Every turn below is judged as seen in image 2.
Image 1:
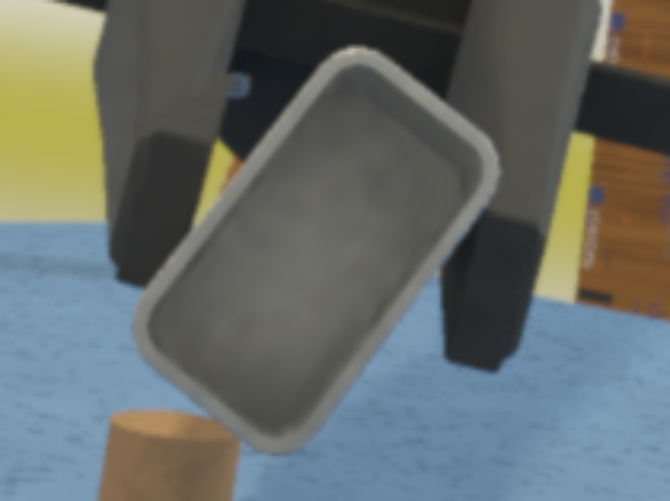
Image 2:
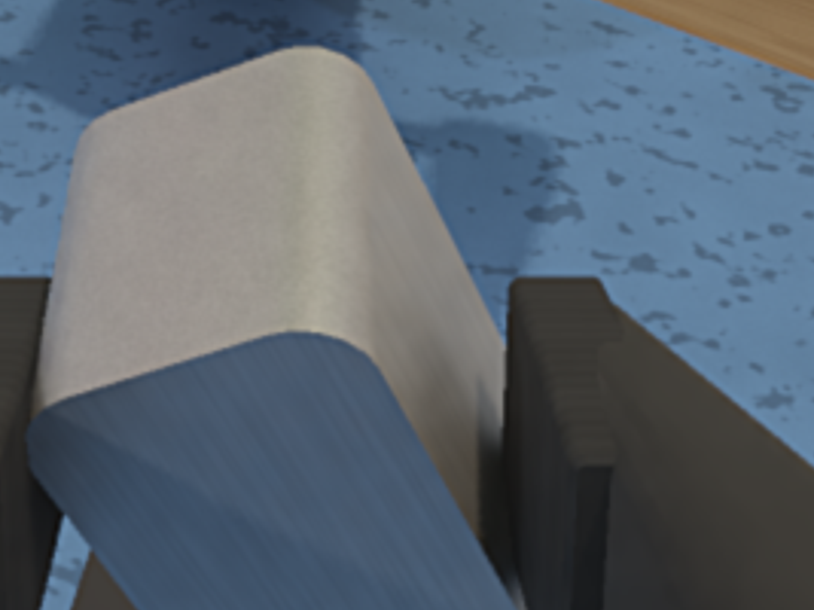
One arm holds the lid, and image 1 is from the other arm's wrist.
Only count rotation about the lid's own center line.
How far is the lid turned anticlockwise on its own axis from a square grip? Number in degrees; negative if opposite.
24
